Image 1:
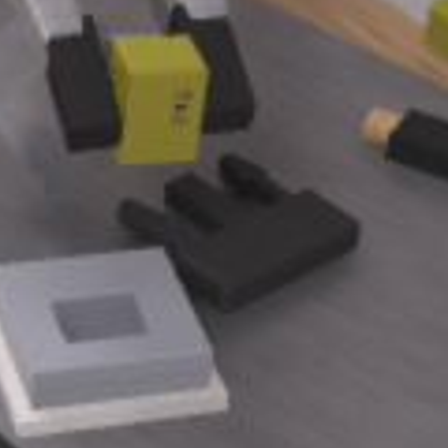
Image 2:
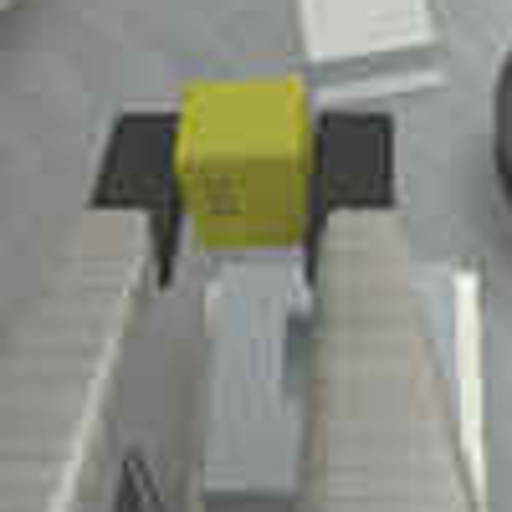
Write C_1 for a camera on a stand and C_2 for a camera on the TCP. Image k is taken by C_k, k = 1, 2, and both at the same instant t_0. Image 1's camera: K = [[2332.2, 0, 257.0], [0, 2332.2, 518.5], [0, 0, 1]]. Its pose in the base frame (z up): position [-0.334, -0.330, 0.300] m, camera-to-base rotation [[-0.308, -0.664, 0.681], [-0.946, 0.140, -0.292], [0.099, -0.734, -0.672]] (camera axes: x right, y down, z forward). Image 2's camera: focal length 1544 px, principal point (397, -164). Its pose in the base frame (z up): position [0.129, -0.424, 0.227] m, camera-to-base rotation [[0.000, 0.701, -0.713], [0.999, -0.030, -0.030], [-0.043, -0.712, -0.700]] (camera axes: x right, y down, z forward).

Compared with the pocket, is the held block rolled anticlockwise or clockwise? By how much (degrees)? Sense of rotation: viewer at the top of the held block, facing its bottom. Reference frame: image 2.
0.0°
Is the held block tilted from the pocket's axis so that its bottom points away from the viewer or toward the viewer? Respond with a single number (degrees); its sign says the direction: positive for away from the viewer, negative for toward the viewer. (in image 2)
-1.2
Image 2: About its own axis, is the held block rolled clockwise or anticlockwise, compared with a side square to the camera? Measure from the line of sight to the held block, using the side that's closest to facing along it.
Clockwise
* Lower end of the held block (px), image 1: (148, 147)
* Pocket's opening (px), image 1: (100, 314)
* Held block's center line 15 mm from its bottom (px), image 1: (157, 80)
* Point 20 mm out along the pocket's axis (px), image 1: (106, 233)
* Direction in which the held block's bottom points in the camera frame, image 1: [-0.14, 0.73, 0.67]
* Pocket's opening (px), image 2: (339, 354)
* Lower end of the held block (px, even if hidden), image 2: (263, 211)
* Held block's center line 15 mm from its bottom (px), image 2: (245, 144)
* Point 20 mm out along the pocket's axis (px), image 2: (329, 285)
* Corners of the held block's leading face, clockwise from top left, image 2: (216, 180), (315, 176), (312, 243), (209, 248)
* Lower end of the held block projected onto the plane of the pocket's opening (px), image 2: (290, 354)
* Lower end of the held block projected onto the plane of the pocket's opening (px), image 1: (135, 311)
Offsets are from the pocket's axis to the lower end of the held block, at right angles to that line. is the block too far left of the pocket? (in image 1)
no
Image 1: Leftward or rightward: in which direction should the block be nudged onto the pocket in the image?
Leftward
